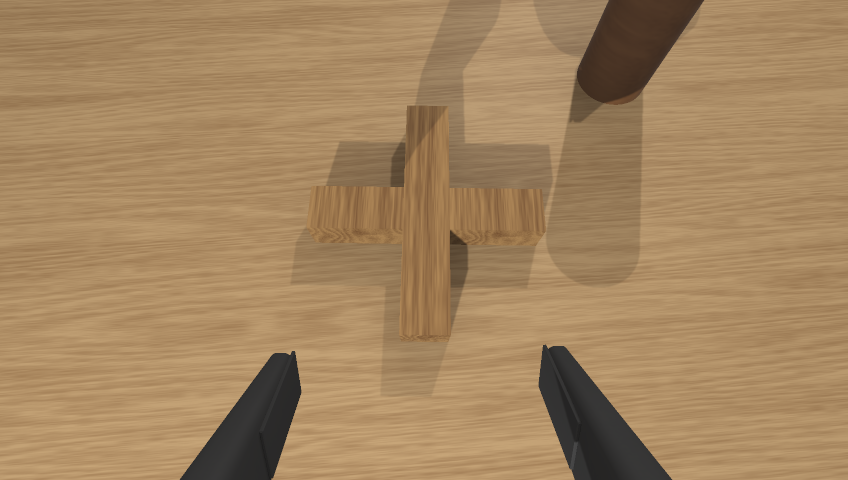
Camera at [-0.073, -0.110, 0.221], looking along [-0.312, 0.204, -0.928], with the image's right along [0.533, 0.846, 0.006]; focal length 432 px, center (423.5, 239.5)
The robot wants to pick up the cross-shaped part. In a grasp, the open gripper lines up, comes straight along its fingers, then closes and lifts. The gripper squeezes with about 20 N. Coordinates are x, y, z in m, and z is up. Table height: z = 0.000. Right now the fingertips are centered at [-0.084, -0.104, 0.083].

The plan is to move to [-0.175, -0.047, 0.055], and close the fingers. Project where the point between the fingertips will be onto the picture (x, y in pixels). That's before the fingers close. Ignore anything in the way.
[419, 132]

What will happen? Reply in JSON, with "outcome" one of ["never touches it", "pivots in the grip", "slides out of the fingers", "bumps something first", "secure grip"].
{"outcome": "never touches it"}

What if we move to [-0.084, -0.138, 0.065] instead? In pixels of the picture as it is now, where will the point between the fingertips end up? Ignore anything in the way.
[331, 431]

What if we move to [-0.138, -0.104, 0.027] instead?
[358, 278]

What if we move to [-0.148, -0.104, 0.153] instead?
[251, 56]

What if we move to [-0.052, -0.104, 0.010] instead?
[458, 447]

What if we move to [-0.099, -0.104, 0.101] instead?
[390, 314]

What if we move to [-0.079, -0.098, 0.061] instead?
[442, 377]

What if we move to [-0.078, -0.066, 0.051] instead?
[511, 336]
